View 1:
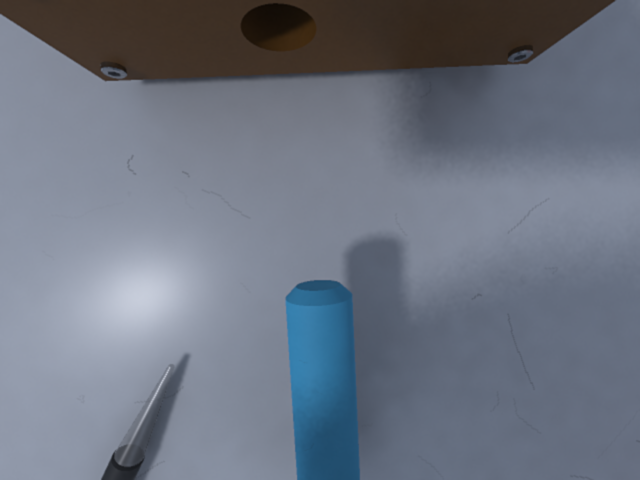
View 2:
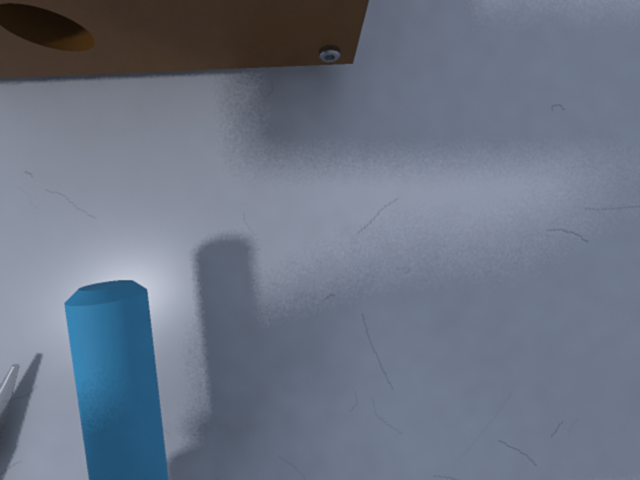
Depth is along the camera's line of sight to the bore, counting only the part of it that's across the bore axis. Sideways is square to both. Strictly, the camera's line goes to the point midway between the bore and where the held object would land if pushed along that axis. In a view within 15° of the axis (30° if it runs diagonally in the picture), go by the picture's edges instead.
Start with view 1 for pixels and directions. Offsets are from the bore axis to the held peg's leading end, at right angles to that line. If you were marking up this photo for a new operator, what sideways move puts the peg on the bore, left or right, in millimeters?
Left, 4 mm
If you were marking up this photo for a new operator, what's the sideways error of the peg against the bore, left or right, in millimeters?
Right, 4 mm
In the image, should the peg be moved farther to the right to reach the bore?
No
